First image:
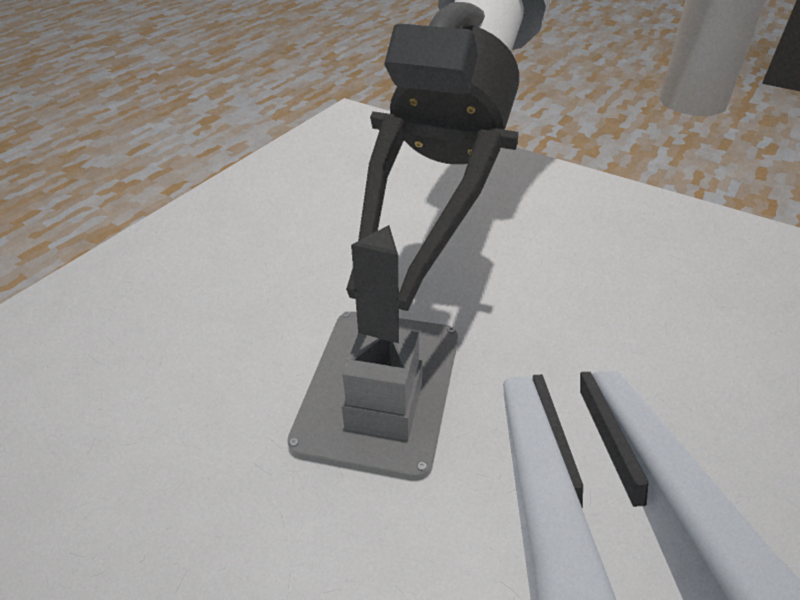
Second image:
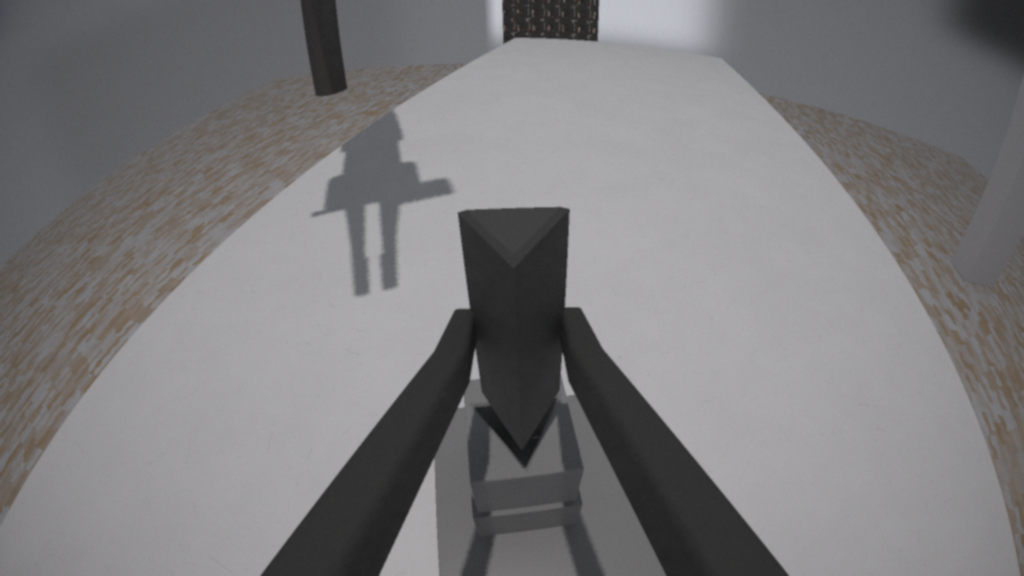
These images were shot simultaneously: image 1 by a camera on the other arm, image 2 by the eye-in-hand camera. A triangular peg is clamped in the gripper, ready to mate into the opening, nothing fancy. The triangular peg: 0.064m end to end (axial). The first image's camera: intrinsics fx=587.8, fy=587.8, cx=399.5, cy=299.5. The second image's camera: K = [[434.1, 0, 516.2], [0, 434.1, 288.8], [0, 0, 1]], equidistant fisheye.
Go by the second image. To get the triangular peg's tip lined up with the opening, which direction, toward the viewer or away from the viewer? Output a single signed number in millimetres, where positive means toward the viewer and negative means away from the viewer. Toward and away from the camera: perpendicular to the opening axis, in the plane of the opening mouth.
-4.3

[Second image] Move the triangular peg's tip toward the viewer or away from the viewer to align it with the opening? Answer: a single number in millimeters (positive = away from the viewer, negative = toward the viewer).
4.3

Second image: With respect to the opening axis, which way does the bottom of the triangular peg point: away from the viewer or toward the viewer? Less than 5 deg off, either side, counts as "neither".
neither

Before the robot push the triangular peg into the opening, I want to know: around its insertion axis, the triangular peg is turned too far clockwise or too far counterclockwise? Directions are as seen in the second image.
Too far clockwise

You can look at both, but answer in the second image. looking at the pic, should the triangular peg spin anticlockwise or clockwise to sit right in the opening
anticlockwise

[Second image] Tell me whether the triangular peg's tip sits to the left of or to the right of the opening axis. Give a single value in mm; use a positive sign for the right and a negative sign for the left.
0.7

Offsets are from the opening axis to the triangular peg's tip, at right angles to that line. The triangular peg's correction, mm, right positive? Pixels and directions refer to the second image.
-0.7 mm
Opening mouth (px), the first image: [382, 352]
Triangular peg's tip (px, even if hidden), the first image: [382, 331]
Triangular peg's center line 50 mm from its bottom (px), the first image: [380, 261]
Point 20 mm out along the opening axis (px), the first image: [381, 326]
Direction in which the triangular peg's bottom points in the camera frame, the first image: [0.01, 0.72, 0.70]
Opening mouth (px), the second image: [519, 421]
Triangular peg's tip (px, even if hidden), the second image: [521, 412]
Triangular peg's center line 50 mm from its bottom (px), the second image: [515, 276]
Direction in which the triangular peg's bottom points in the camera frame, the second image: [0.03, 0.77, 0.63]
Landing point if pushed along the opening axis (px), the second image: [521, 433]
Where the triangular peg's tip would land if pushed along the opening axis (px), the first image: [383, 346]
